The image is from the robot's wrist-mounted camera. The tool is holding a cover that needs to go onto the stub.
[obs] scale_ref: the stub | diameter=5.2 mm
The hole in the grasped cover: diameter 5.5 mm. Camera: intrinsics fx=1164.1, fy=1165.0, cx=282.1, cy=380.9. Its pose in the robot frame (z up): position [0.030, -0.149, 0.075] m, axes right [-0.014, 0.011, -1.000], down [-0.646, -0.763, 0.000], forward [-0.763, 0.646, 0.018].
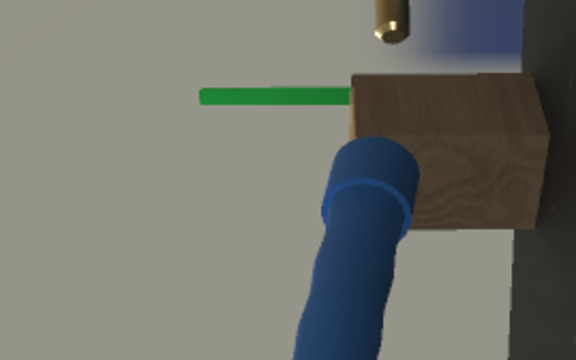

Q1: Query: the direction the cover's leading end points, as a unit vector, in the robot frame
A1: [-0.03, 0.98, -0.18]

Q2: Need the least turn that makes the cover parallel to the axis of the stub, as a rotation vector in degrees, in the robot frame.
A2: [10, -4, -21]

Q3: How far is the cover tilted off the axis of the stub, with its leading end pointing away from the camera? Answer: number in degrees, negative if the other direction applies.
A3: 22

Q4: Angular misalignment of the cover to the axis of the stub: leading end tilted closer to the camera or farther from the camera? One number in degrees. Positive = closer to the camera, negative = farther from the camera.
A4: -22

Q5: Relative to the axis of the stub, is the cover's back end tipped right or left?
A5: Left

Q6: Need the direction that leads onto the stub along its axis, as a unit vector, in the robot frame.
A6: [0.34, 0.94, 0.00]

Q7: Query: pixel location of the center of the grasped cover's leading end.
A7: (375, 171)

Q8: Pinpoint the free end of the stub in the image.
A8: (393, 37)

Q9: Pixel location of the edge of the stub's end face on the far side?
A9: (393, 44)

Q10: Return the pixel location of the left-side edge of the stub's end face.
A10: (381, 37)

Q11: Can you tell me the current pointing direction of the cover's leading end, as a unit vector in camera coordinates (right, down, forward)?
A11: [0.19, -0.73, 0.65]

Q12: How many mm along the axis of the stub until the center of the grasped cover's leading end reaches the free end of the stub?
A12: 23.0 mm

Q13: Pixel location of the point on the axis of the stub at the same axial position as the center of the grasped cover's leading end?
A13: (397, 171)

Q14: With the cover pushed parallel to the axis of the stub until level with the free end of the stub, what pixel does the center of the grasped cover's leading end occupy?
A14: (372, 37)
